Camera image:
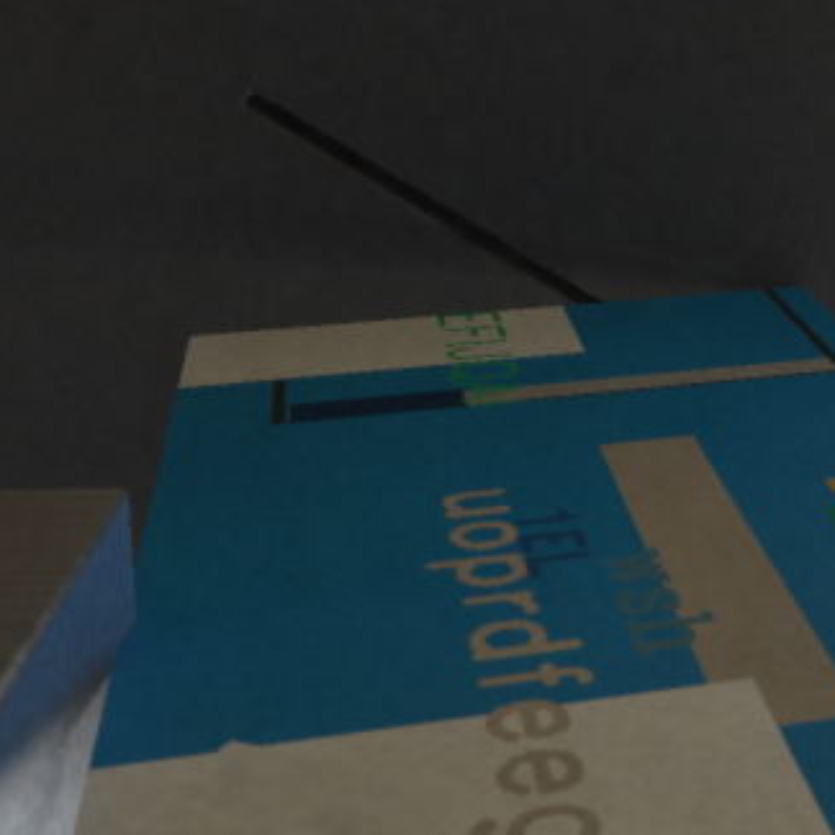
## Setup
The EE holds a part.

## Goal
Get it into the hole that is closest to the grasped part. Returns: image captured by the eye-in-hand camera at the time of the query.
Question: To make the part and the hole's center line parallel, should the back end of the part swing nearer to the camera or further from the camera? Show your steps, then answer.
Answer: Tip at (509, 314)
50 mm back along its center line: (606, 559)
If it were straight, that would be at (433, 665)
The difference has a component of 124.0 px nearer to the camera
At about 15.51 px/mm, that's 124.0 / 15.51 = 8.0 mm
Its back end leans asin(8.0 / 50) = 9° that way, so its tip points further from the camera
=> Further
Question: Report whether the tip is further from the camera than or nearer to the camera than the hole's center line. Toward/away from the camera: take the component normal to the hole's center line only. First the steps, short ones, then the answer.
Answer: Tip at (509, 314), hole at (505, 254)
Gap along the axis ≈ 5.7 mm
Pushed straight in, it lands at (515, 289)
Its miss has a component of 32.2 px further from the camera
Scale that way ≈ 10.34 px/mm
Offset = 32.2 / 10.34 = 3.1 mm
=> Further
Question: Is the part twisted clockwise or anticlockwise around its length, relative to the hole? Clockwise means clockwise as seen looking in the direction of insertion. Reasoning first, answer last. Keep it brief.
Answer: Across its tip, its midline runs from (207, 339) to (787, 291)
Matched to the hole, that would run from (253, 173) to (745, 444)
So it's rolled about 33° anticlockwise
=> Anticlockwise
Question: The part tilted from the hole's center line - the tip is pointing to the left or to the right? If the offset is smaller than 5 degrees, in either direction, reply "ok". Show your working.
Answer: Tip at (509, 314)
50 mm back along its center line: (606, 559)
If it were straight, that would be at (433, 665)
The difference has a component of 145.6 px to the right
At about 16.92 px/mm, that's 145.6 / 16.92 = 8.6 mm
Its back end leans asin(8.6 / 50) = 10° that way, so its tip points to the left
=> Left
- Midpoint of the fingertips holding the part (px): (659, 605)
